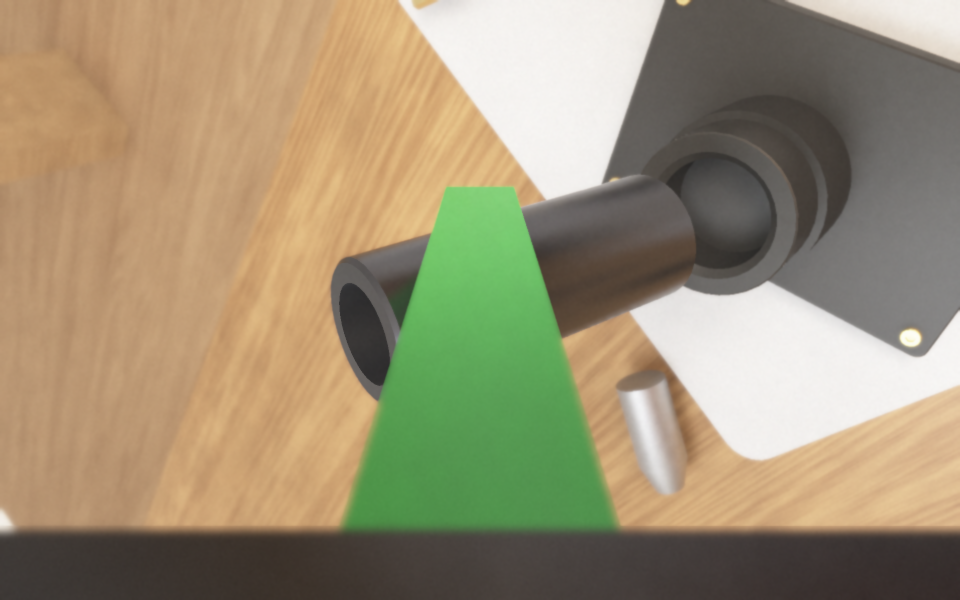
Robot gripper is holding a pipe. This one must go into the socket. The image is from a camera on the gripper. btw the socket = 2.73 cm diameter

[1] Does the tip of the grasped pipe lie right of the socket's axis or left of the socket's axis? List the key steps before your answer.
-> Tip at (646, 236), socket at (709, 217)
Gap along the axis ≈ 24.0 mm
Pushed straight in, it lands at (690, 206)
Its miss has a component of 19.9 px left
Scale that way ≈ 4.13 px/mm
Offset = 19.9 / 4.13 = 4.8 mm
So: left
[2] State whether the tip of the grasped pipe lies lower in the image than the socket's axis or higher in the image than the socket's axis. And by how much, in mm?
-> higher, 1.6 mm
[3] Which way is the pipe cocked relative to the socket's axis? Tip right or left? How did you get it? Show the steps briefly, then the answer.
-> Tip at (646, 236)
50 mm back along its center line: (452, 304)
If it were straight, that would be at (513, 326)
The difference has a component of 74.3 px left
At about 4.86 px/mm, that's 74.3 / 4.86 = 15.3 mm
Its back end leans asin(15.3 / 50) = 18° that way, so its tip points right
So: right
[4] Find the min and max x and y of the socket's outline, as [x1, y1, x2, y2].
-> [655, 160, 768, 271]
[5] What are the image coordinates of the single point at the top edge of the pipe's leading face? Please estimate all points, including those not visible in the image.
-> (651, 176)
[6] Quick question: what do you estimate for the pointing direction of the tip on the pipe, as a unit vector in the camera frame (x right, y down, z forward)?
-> [0.82, -0.29, 0.50]
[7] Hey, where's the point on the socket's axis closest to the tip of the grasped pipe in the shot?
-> (666, 248)
